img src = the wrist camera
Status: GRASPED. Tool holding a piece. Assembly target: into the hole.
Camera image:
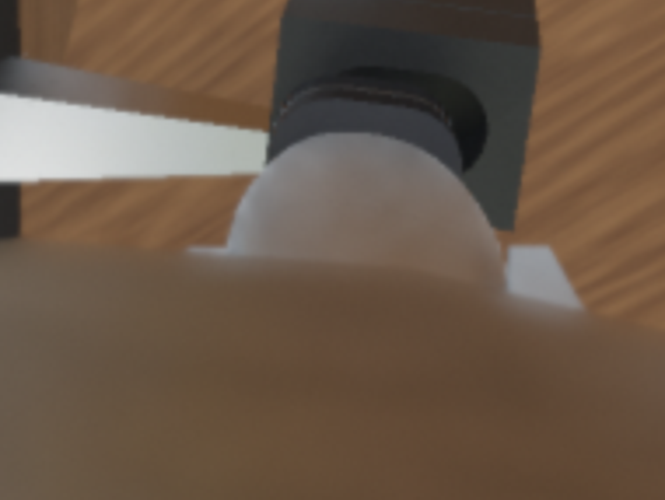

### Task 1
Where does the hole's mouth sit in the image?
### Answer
[399, 125]

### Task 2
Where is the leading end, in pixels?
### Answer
[364, 134]

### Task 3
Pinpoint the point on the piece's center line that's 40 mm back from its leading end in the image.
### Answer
[368, 252]

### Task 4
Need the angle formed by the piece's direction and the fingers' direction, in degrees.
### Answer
10°

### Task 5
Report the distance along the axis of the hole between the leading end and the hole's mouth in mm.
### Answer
3.7 mm

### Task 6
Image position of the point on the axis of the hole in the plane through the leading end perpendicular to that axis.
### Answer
[397, 137]

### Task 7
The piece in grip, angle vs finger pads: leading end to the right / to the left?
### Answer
left

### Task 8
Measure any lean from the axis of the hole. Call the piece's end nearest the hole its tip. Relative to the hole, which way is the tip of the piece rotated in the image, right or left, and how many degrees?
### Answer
Left, 4 degrees

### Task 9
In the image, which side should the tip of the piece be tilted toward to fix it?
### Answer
Right

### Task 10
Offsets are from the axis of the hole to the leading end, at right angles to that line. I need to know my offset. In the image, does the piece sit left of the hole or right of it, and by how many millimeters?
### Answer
Left of it, 3.8 mm

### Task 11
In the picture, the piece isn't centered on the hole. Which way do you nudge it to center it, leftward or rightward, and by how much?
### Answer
Rightward, 3.8 mm

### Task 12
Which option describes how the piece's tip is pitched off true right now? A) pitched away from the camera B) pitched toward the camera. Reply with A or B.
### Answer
A

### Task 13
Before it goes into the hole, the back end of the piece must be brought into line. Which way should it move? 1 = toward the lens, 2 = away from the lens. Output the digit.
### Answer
2

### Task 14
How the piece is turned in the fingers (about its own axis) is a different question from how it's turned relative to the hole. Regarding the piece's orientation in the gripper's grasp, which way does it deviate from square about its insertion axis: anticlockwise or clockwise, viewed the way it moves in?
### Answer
Clockwise
